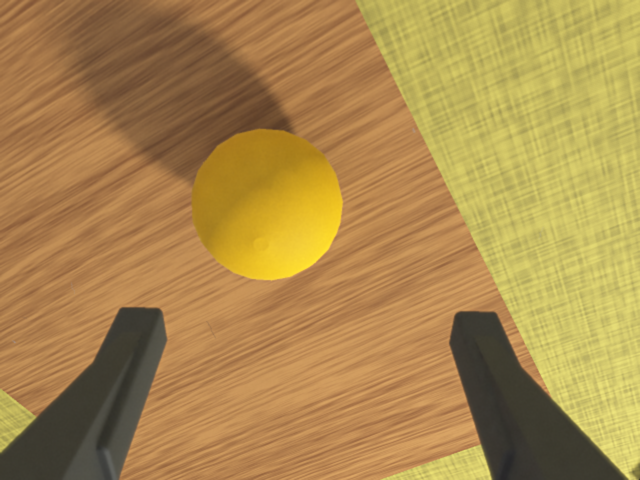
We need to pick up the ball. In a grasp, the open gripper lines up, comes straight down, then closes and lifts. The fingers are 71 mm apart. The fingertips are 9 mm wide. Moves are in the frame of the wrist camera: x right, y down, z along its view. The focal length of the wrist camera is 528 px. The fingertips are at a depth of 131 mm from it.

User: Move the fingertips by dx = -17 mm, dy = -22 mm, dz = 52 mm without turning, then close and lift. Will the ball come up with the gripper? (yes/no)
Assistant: no

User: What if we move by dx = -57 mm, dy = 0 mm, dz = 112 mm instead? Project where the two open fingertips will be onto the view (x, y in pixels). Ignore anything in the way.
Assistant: [113, 285] and [267, 287]

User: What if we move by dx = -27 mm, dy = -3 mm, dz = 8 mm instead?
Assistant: [72, 308] and [343, 311]

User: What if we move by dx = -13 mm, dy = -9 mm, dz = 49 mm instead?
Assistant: [170, 274] and [378, 277]

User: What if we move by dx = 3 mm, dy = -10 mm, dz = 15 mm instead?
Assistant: [192, 279] and [448, 283]

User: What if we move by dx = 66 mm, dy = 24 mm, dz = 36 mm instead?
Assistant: [409, 381] and [631, 383]

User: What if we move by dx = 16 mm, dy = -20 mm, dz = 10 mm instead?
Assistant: [237, 245] and [502, 249]

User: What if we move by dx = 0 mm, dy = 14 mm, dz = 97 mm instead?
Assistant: [231, 321] and [395, 323]
